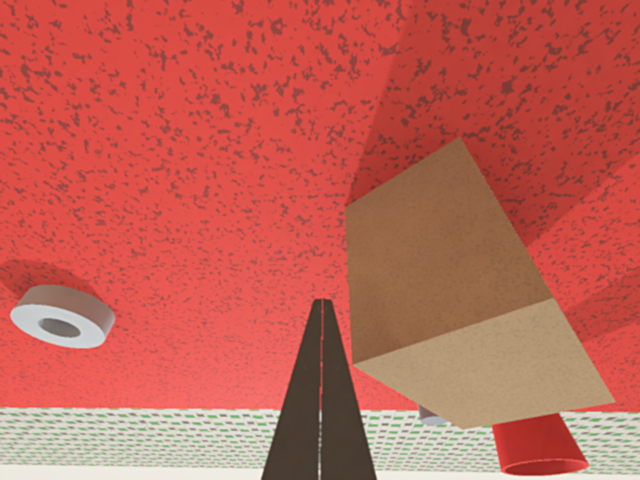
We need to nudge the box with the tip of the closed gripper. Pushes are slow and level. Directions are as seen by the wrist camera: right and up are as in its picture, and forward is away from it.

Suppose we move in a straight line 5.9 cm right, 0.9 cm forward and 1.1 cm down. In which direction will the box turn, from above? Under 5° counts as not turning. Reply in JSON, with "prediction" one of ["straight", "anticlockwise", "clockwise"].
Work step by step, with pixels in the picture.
The push goes from [322, 306] to [475, 329].
In the picture, it goes mostly right.
The center of mass is at [461, 291]. Projected to the push's height, it's at [487, 367].
The push's line passes above the center of mass.
Pushing right, above the center of mass, turns it clockwise.
Answer: {"prediction": "clockwise"}

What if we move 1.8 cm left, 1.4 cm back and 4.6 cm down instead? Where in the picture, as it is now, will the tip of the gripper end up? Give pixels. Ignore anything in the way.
[265, 460]

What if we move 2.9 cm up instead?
[322, 224]
